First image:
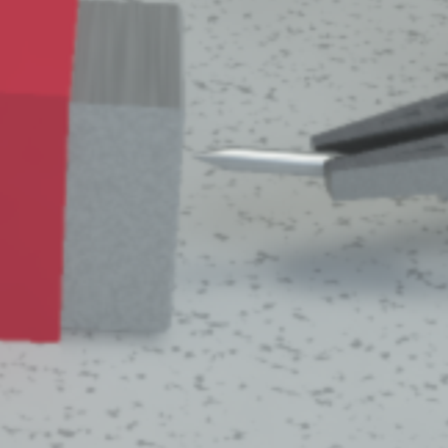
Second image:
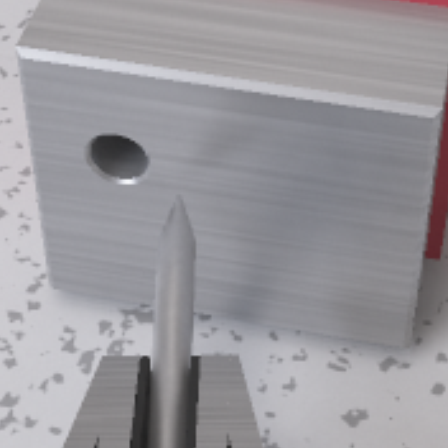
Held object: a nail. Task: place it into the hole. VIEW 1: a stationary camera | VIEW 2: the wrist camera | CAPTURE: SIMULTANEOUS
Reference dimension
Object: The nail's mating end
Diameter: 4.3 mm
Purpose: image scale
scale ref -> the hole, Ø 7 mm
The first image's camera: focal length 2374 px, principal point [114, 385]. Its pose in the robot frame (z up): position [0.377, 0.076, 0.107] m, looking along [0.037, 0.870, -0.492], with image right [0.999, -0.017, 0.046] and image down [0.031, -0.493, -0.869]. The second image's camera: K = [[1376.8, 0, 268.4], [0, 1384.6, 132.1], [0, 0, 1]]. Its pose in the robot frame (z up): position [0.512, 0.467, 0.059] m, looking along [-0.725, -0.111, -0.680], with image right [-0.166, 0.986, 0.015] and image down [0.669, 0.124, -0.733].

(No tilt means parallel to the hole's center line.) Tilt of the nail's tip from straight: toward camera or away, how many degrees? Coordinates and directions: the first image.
Toward, 14°
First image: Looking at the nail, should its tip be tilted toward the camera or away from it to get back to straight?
away
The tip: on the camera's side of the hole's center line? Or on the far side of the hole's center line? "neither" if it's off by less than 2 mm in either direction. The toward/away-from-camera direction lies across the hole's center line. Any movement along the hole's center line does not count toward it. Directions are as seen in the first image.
far side
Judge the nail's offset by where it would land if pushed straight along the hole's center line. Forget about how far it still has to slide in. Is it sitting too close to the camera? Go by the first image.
No
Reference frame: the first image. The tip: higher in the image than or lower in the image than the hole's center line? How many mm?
1.3 mm higher
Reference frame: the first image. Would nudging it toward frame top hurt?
Yes
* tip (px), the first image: [192, 155]
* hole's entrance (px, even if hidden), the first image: [179, 162]
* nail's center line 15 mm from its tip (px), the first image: [277, 161]
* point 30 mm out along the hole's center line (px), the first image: [362, 171]
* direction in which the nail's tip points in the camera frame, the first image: [-0.97, -0.04, -0.25]
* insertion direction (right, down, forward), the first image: [-1.00, -0.05, -0.01]
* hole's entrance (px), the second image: [117, 159]
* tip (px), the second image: [178, 196]
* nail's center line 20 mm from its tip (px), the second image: [172, 347]
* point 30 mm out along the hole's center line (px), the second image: [34, 365]
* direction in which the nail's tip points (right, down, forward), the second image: [-0.01, -0.76, 0.65]
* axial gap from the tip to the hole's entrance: 2.2 mm
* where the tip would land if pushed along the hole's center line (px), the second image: [183, 182]
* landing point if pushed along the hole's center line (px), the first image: [178, 155]
